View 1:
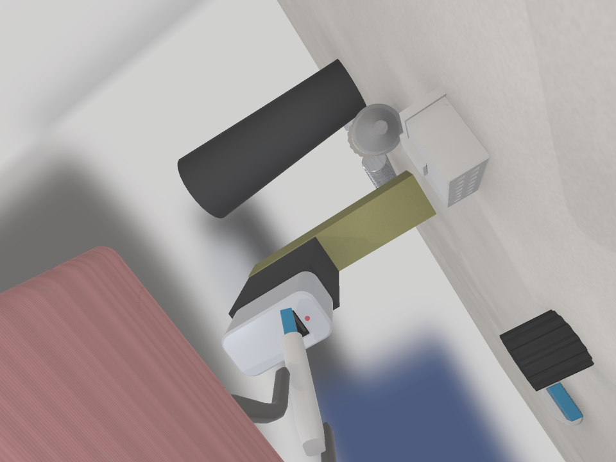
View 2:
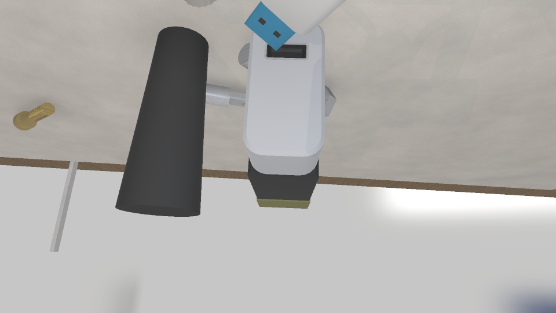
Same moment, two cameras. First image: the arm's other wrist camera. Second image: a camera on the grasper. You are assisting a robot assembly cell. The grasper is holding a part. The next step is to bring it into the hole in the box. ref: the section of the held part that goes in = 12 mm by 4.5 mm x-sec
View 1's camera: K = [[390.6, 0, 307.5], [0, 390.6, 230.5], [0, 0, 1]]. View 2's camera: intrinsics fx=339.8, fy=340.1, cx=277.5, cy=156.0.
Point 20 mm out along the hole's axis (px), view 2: [287, 4]
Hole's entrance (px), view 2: [286, 51]

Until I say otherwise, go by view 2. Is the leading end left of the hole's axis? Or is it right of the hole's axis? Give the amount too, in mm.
7 mm left

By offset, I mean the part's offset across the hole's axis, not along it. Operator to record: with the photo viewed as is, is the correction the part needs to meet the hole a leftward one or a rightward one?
Rightward
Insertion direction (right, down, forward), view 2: [0.02, 0.30, 0.96]
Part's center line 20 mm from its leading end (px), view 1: [297, 364]
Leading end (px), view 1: [288, 317]

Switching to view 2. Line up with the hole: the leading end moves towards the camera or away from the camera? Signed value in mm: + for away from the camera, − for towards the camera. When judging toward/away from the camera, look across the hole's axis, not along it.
-2
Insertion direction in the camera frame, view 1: [0.07, -0.26, 0.96]
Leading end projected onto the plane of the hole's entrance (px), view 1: [290, 309]
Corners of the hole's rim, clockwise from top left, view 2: [267, 43], [306, 44], [306, 58], [266, 57]
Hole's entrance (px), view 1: [296, 324]
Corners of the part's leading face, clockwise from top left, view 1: [279, 309], [291, 307], [296, 324], [285, 327]

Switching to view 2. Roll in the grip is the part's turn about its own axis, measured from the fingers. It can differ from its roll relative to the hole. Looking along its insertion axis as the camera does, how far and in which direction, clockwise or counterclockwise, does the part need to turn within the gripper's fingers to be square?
It needs to turn 25° counterclockwise in the fingers.
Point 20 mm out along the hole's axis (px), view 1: [291, 351]
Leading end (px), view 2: [263, 33]

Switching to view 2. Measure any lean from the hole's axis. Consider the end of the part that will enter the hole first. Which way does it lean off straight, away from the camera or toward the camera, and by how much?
Away from the camera, 5°

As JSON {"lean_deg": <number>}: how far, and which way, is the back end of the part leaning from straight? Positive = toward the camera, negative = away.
{"lean_deg": 5}
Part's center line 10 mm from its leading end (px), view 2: [280, 14]

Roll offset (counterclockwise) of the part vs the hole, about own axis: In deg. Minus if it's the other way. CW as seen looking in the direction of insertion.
-24
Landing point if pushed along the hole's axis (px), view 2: [264, 46]
